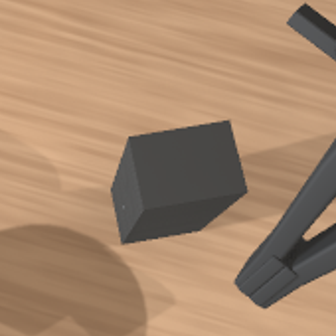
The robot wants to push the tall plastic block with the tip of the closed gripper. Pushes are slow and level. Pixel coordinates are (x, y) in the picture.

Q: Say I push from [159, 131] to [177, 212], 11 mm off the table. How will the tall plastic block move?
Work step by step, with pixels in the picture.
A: In the picture, it goes mostly down.
The center of mass is at [168, 190]. Projected to the push's height, it's at [157, 205].
The push's line passes right of the center of mass.
Pushing down, right of the center of mass, turns it clockwise.
Answer: It slides, and turns clockwise by about 55° (seen from above).
